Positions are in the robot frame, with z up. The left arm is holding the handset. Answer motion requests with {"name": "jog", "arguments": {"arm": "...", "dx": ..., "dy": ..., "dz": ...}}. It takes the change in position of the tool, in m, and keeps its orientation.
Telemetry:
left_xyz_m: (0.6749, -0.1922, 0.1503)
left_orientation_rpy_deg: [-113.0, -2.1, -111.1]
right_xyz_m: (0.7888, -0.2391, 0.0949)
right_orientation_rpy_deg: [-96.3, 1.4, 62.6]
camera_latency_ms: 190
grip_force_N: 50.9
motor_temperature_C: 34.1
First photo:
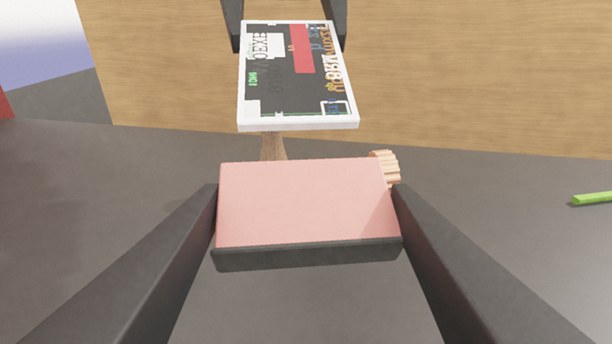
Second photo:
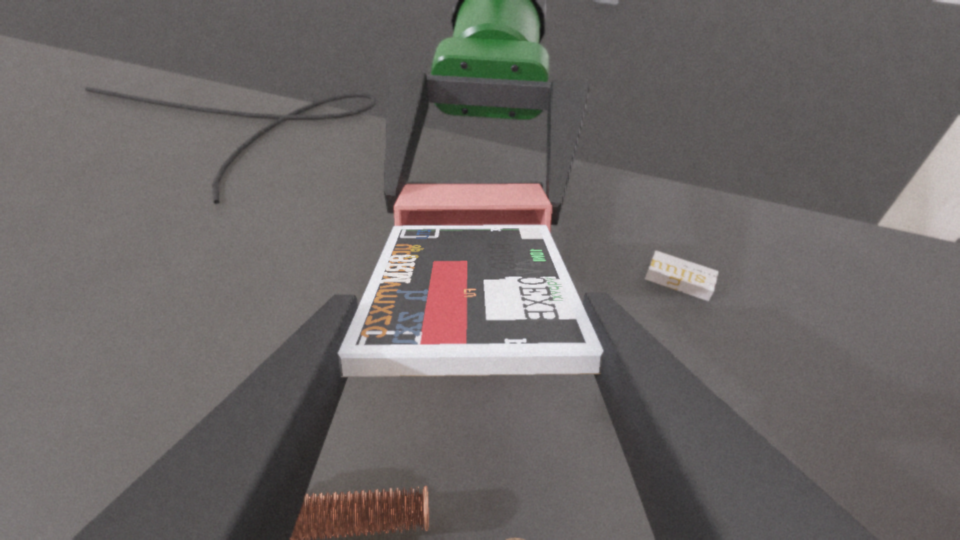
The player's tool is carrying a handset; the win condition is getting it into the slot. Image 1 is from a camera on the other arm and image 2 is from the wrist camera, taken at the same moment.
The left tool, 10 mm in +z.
{"name": "jog", "arguments": {"arm": "left", "dx": 0.0000, "dy": 0.0000, "dz": 0.0100}}
